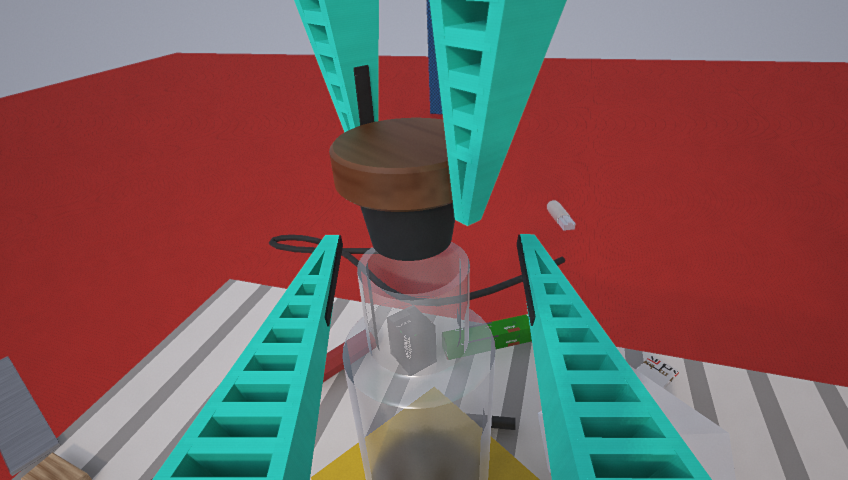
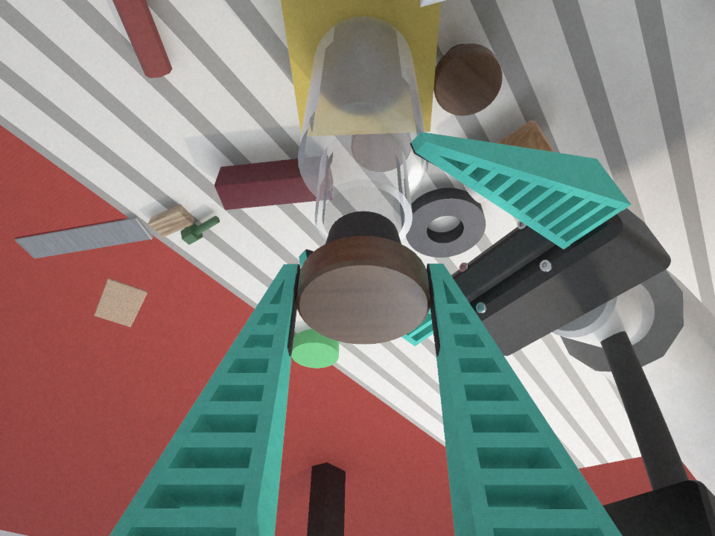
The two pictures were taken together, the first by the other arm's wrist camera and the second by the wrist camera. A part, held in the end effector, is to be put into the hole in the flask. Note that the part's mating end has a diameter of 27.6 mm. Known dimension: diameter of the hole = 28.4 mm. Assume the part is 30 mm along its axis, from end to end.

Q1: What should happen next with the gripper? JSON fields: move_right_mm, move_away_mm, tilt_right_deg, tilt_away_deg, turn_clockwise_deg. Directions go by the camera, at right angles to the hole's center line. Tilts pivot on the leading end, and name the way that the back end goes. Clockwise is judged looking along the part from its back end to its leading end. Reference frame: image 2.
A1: {"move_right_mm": 0.0, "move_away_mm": 0.0, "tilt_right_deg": 0, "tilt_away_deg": 0, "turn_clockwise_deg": 0}
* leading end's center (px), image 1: (411, 238)
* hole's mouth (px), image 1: (413, 264)
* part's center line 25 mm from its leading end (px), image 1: (406, 156)
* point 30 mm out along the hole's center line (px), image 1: (407, 171)
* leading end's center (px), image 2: (363, 238)
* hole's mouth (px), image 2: (363, 219)
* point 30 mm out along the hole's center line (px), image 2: (363, 286)
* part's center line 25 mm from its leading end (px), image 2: (363, 296)
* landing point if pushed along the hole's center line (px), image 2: (363, 219)
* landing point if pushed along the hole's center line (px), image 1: (413, 264)
